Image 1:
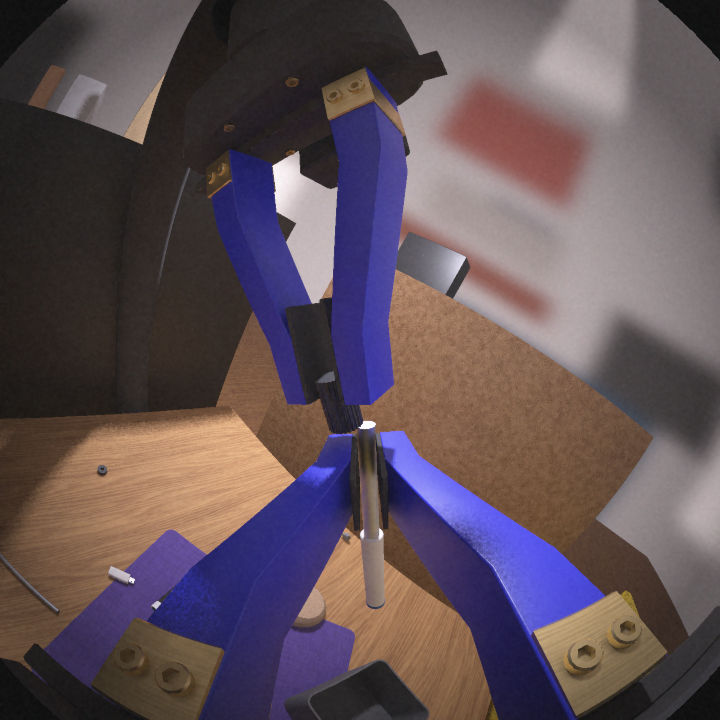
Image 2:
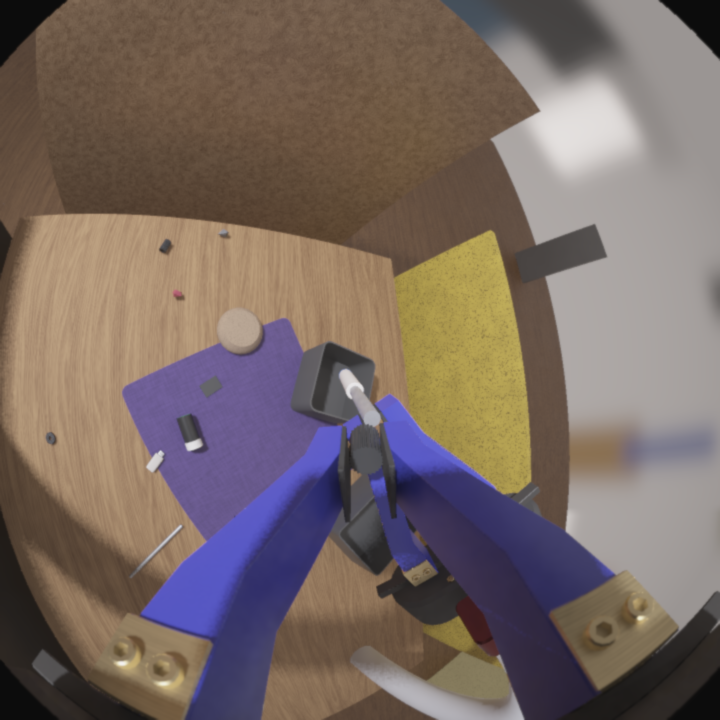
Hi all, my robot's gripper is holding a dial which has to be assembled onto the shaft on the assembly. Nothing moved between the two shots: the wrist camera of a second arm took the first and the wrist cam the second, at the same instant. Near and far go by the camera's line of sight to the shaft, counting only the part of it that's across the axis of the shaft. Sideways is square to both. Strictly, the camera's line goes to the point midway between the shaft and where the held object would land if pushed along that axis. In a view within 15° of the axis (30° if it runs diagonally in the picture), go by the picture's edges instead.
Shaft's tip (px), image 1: (365, 424)
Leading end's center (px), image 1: (346, 425)
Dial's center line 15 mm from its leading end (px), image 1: (336, 391)
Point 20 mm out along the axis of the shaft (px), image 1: (363, 378)
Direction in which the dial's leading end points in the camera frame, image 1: [0.23, 0.94, 0.25]
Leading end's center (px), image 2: (364, 436)
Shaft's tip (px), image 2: (372, 418)
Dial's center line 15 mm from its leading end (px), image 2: (365, 453)
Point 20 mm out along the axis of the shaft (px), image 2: (380, 433)
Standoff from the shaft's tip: 2 mm
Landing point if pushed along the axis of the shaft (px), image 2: (363, 435)
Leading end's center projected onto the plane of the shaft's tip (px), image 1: (346, 430)

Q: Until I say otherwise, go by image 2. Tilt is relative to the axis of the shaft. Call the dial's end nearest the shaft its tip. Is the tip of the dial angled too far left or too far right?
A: Too far right

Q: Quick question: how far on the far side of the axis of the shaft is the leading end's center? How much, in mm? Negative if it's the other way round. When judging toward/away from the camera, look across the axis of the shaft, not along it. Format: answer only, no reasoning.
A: 6

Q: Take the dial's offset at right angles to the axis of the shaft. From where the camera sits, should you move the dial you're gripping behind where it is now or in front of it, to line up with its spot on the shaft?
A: In front

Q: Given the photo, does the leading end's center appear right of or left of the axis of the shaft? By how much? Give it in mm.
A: 7 mm left

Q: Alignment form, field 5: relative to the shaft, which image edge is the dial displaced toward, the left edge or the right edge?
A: Left edge

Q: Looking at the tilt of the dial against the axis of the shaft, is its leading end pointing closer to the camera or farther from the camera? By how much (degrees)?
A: 4° closer

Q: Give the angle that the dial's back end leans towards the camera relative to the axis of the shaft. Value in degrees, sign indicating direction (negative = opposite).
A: -4

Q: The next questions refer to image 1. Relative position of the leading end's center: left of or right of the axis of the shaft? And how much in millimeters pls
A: 8 mm left

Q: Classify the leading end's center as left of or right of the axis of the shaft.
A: Left

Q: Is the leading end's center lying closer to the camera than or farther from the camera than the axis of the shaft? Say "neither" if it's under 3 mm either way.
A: Closer
